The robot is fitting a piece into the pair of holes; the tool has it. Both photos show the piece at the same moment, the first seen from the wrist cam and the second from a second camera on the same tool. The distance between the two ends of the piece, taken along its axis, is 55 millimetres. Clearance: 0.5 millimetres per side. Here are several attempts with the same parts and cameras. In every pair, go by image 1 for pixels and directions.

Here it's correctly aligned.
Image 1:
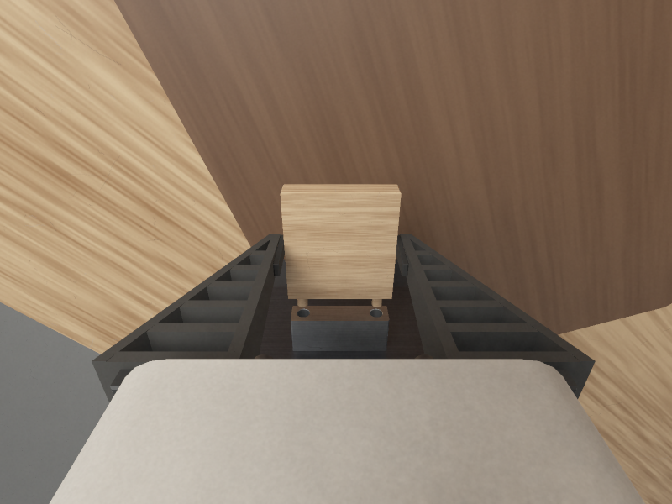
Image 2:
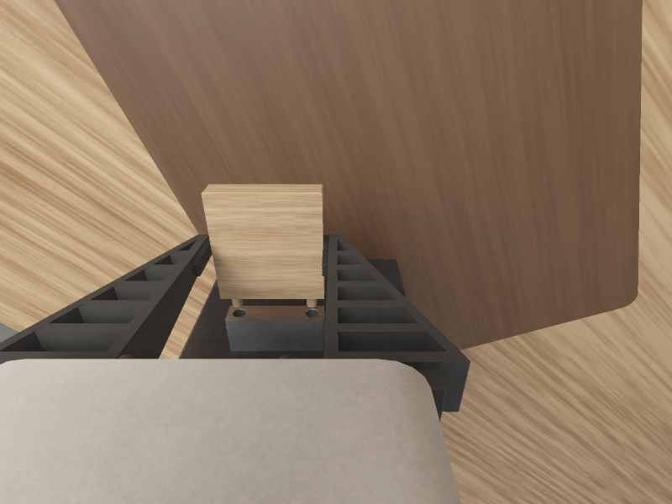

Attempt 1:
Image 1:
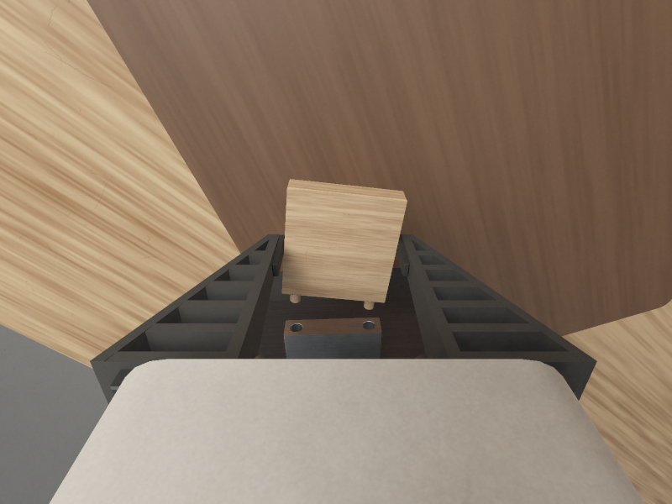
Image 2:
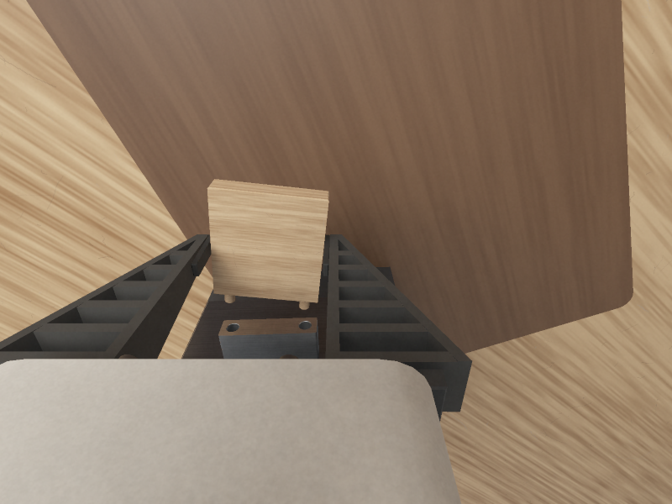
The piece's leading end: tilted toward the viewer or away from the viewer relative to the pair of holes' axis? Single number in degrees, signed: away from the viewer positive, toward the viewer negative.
2
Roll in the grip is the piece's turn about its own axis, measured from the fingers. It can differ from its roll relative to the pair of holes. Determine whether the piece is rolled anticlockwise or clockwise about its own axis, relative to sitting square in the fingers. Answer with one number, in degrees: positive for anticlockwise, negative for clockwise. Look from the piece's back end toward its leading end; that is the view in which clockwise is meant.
0
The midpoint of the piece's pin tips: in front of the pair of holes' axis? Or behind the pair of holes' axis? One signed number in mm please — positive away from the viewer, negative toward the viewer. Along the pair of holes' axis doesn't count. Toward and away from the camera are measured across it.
3
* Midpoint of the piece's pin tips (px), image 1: (332, 304)
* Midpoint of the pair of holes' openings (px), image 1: (332, 326)
